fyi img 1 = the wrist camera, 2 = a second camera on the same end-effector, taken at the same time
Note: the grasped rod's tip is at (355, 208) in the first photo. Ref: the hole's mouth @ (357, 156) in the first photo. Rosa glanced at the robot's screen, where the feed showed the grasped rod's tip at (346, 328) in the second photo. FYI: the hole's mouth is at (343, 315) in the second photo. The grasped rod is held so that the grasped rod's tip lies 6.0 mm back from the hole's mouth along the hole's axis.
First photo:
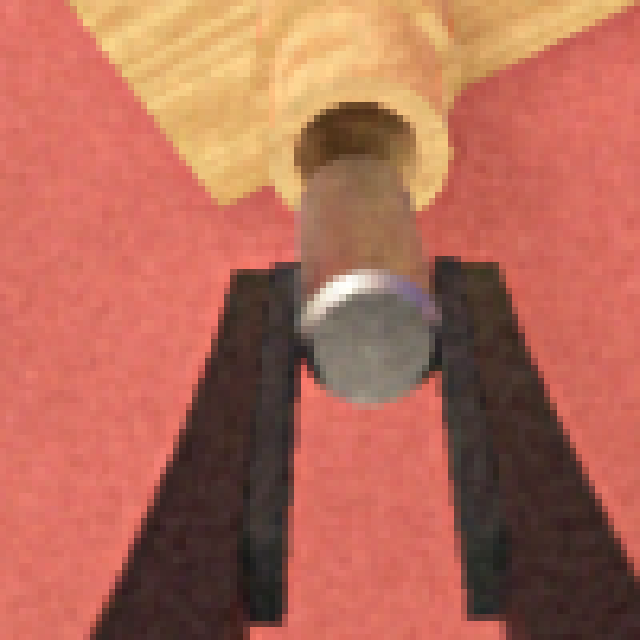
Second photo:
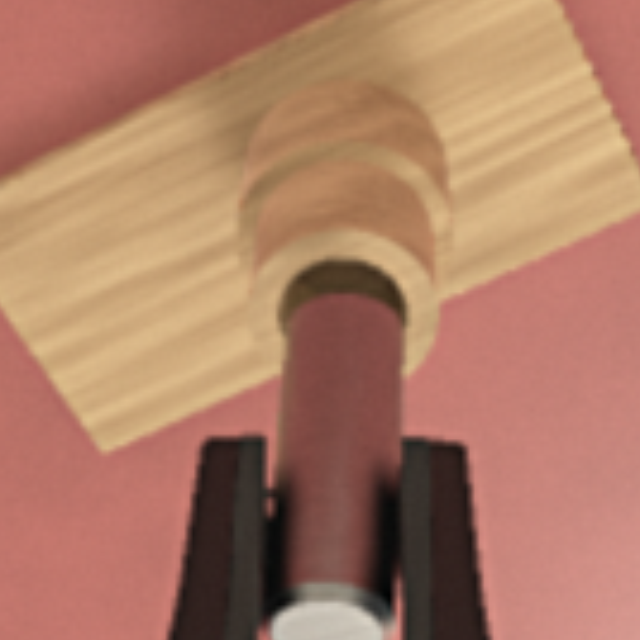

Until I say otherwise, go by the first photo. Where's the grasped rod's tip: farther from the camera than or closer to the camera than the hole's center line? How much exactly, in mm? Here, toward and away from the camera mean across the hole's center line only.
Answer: Farther, 2.0 mm
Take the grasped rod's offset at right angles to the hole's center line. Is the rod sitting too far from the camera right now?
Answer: Yes
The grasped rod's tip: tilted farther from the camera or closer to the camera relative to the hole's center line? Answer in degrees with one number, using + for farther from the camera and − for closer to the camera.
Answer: 17
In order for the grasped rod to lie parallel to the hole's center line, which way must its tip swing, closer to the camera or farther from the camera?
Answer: Closer
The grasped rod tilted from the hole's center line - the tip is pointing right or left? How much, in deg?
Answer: Left, 2°
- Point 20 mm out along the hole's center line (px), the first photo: (360, 281)
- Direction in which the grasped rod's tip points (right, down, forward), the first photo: [-0.04, -0.23, 0.97]
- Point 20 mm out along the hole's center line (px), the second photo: (340, 429)
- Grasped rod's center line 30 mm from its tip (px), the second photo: (328, 599)
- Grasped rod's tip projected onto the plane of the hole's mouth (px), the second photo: (346, 296)
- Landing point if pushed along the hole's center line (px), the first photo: (354, 173)
